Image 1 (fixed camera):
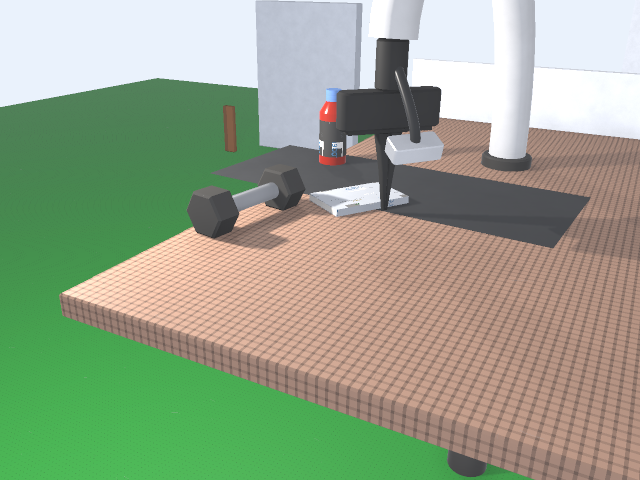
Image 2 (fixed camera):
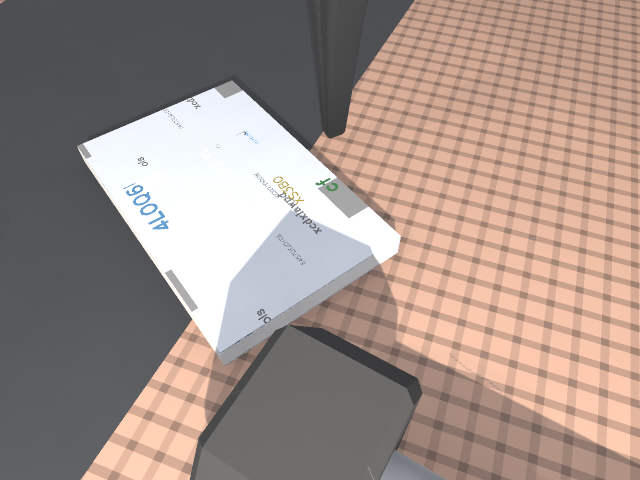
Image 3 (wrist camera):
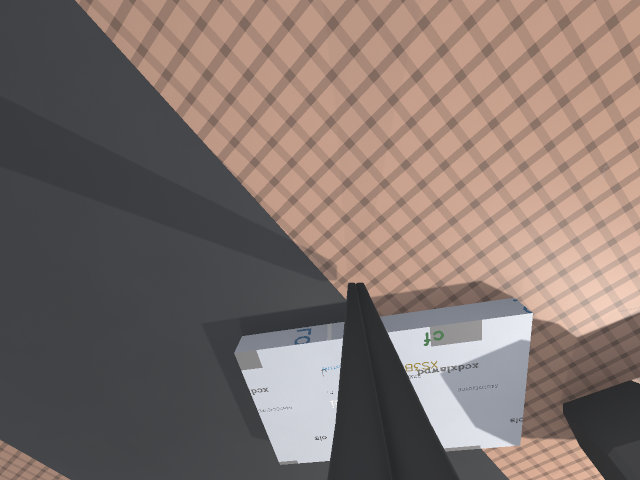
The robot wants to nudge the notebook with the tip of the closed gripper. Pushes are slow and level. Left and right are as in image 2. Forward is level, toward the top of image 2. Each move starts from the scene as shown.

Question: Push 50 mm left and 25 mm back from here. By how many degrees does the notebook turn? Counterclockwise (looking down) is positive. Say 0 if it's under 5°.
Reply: 17

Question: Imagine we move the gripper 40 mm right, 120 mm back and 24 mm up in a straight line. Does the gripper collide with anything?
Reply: No

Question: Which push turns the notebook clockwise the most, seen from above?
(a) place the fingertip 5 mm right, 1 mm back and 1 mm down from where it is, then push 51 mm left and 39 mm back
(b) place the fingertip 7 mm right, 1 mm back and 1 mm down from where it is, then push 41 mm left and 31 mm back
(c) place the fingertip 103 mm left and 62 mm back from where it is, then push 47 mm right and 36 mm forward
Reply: (c)

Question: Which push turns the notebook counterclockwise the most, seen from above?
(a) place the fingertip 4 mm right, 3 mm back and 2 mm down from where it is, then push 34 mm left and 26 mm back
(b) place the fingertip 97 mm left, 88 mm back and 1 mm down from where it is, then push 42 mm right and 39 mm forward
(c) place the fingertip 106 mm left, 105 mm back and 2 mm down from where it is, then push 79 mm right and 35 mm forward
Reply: (c)

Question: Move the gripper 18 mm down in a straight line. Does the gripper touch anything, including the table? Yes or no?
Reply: Yes

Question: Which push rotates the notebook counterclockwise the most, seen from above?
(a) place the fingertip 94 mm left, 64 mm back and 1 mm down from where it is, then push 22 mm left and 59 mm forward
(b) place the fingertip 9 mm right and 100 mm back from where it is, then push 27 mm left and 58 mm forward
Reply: (b)
